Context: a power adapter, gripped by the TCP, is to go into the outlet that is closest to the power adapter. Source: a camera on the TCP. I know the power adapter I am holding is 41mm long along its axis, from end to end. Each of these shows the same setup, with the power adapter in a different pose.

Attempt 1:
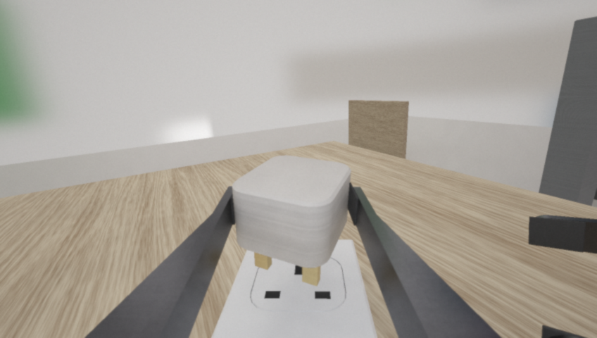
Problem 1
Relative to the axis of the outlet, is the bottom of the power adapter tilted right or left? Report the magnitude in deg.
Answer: left, 4°

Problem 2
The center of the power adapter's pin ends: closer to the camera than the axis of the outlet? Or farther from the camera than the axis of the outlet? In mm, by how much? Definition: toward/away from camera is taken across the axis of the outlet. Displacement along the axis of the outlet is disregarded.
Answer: closer, 2.5 mm
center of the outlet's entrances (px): (298, 279)
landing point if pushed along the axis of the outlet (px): (297, 283)

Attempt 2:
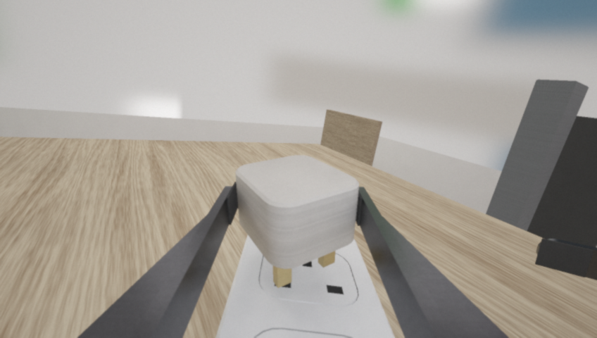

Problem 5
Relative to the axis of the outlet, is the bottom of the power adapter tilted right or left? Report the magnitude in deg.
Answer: right, 7°
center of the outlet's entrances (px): (307, 271)
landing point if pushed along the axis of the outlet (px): (292, 268)

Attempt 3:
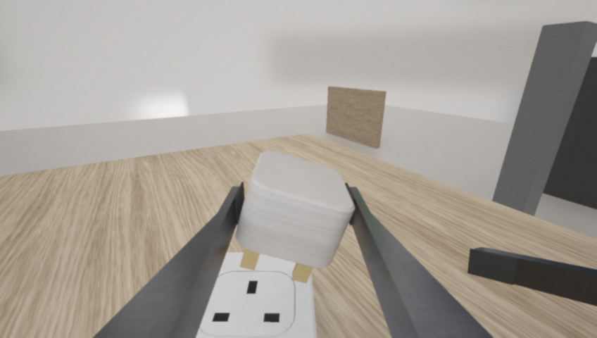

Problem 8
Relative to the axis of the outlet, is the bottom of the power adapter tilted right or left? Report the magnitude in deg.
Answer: left, 17°

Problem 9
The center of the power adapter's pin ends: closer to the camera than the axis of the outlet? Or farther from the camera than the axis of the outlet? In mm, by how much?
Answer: farther, 0.3 mm
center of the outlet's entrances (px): (249, 299)
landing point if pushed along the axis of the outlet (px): (276, 296)

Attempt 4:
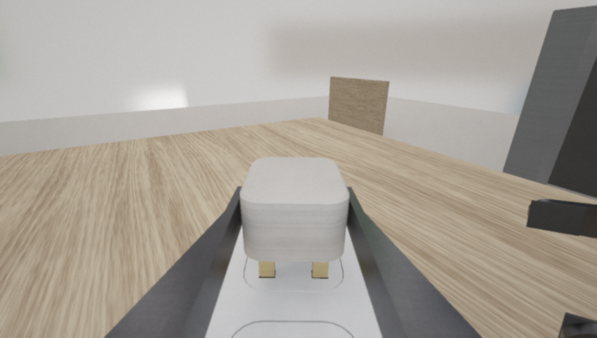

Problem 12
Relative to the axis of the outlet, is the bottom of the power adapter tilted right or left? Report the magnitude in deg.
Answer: 0°

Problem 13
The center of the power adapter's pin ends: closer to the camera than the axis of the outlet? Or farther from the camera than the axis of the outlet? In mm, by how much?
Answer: closer, 0.3 mm
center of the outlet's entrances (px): (293, 258)
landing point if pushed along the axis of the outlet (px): (293, 258)

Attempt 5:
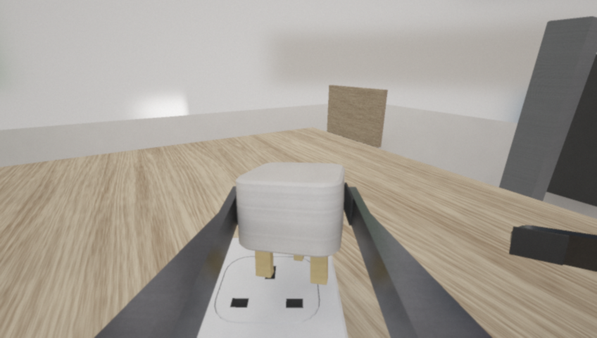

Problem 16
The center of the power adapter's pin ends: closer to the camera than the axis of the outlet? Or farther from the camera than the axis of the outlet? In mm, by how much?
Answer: farther, 1.1 mm
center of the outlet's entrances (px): (269, 284)
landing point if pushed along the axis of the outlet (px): (296, 281)
